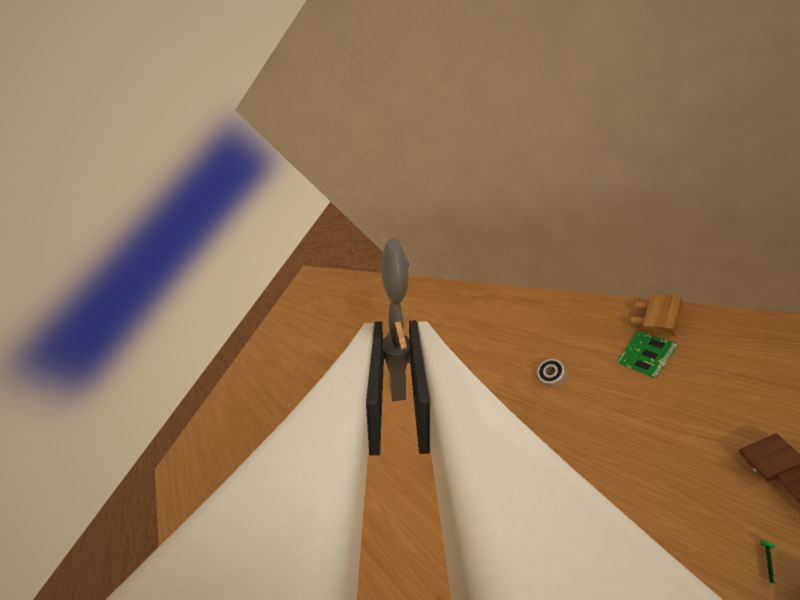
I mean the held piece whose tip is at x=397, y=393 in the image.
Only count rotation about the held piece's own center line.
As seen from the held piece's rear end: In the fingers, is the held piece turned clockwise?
no
